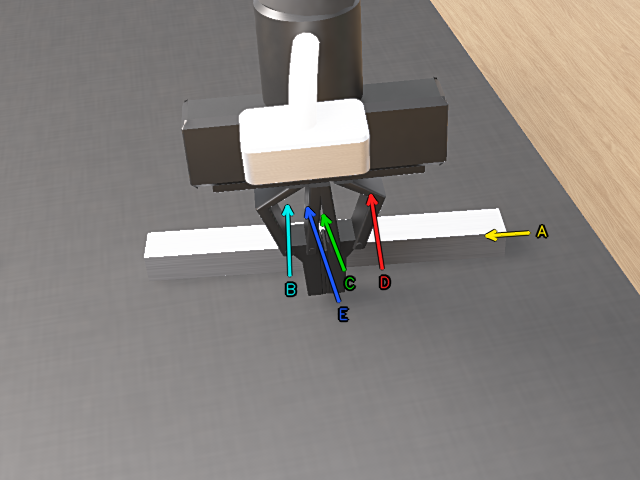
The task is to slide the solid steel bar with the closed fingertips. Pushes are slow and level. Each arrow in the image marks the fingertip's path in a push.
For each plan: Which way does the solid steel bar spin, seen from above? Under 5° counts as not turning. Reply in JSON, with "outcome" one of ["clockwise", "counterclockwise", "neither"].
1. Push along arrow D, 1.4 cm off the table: {"outcome": "counterclockwise"}
